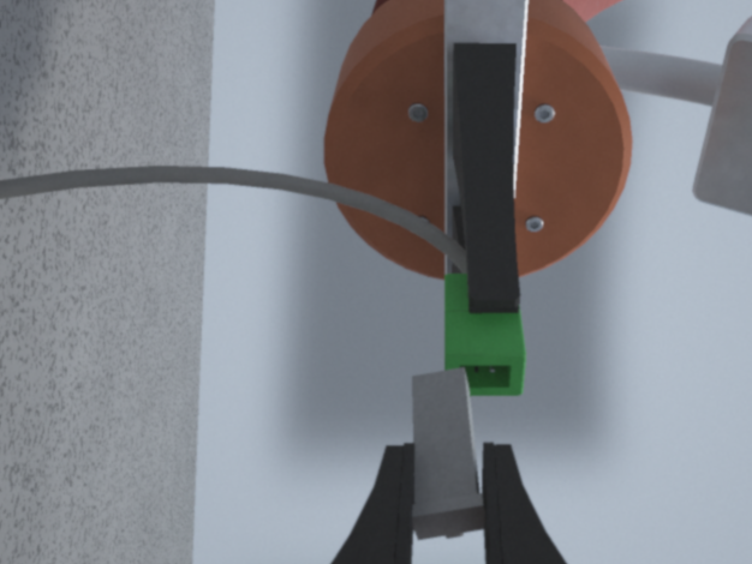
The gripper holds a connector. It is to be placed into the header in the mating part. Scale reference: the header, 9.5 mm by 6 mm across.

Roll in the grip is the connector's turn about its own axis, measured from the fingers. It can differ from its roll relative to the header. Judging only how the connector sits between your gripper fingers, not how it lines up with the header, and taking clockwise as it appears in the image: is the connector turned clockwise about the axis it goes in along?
No
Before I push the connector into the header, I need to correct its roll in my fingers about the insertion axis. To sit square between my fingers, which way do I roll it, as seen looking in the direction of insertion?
Clockwise
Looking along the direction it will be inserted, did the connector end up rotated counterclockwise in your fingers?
Yes
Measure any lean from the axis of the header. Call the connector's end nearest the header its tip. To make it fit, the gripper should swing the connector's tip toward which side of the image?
Right
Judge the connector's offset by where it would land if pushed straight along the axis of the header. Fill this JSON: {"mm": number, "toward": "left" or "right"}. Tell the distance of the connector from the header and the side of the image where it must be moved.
{"mm": 7.9, "toward": "right"}
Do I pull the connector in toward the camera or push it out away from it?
Push it out away from the camera, 6.9 mm.
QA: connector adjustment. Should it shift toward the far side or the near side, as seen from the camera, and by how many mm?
Far side, 6.9 mm
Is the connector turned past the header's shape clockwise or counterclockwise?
counterclockwise
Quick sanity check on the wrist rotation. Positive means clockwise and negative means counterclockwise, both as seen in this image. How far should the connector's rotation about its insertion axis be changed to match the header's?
10°
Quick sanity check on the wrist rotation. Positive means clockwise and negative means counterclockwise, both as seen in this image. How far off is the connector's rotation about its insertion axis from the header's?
-10°
